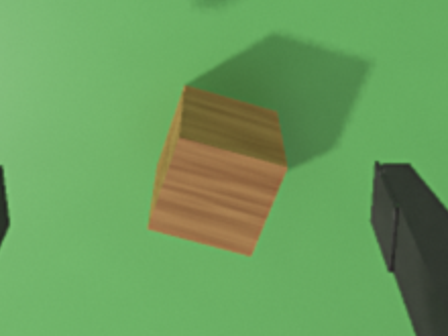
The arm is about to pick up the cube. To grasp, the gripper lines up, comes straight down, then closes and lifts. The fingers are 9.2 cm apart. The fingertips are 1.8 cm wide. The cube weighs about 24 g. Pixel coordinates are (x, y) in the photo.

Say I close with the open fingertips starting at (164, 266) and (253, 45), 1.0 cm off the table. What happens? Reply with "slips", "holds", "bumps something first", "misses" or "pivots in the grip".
holds
